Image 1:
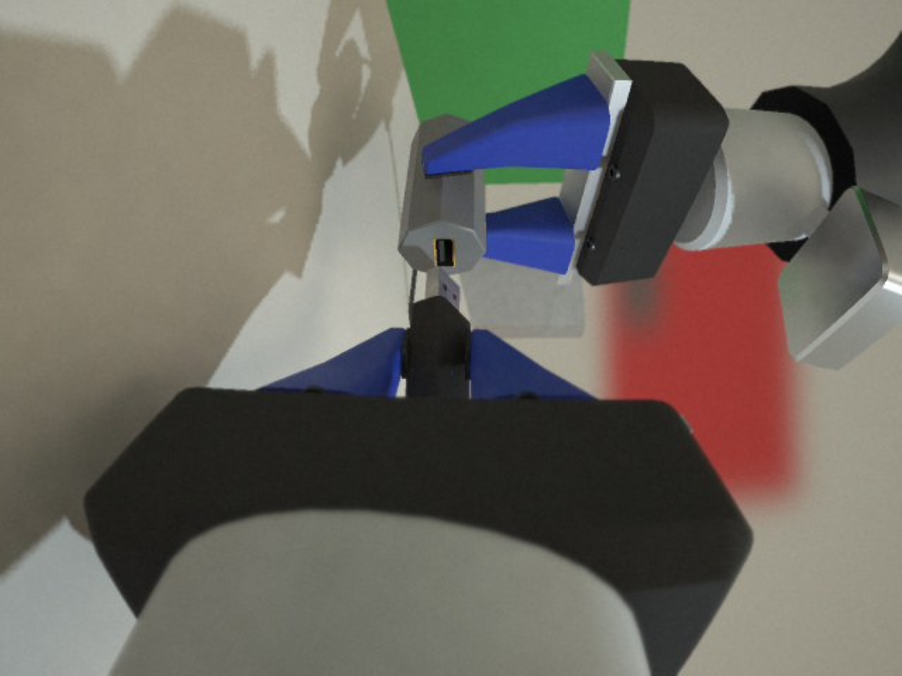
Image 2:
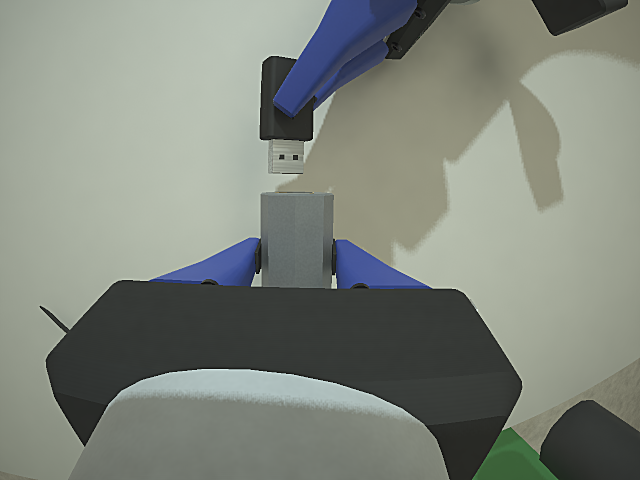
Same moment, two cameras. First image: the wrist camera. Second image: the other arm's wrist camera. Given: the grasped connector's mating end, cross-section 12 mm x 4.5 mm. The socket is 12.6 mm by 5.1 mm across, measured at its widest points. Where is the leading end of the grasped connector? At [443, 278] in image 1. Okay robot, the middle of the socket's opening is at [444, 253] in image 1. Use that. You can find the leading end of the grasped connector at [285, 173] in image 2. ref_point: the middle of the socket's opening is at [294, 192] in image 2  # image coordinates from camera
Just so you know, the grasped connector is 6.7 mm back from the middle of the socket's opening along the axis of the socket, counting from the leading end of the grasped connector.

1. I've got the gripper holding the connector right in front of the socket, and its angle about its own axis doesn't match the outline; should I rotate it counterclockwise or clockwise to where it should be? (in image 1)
Rotate it 29° clockwise.

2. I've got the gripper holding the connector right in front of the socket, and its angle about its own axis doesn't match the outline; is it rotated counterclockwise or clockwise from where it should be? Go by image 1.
It's rotated 29° counterclockwise from where it should be.

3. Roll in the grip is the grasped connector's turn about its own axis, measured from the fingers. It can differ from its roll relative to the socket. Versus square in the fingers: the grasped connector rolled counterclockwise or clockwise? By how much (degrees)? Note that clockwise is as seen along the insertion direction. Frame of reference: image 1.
Counterclockwise, 29°

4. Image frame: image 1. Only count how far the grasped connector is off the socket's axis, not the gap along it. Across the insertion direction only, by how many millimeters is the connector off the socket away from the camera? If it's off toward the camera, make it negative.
+3.3 mm

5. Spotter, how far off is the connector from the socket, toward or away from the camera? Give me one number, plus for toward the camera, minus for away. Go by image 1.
-3.3 mm
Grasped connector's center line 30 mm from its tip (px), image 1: [439, 371]
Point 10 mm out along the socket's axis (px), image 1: [443, 280]
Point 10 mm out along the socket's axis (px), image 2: [295, 164]
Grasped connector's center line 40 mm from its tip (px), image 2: [288, 65]
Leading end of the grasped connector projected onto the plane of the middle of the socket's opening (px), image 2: [285, 192]
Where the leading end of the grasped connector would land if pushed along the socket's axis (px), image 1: [444, 260]

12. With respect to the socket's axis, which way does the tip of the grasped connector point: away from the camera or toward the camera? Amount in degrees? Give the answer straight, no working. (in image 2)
0°
